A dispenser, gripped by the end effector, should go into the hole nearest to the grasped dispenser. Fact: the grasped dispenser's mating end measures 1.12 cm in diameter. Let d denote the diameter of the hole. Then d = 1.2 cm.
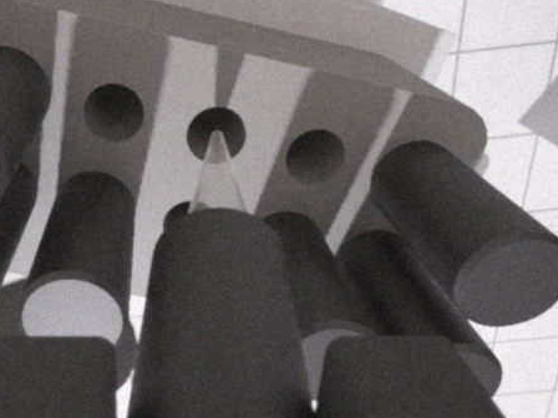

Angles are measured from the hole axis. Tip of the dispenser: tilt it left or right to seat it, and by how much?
Left by 6°
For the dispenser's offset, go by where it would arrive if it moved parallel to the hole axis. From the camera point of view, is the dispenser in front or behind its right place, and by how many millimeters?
In front, 2 mm
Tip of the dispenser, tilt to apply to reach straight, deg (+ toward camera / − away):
-2°
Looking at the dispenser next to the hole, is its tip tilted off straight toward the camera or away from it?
Its tip is tilted off toward the camera.
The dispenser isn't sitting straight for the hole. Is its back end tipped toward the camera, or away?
Away
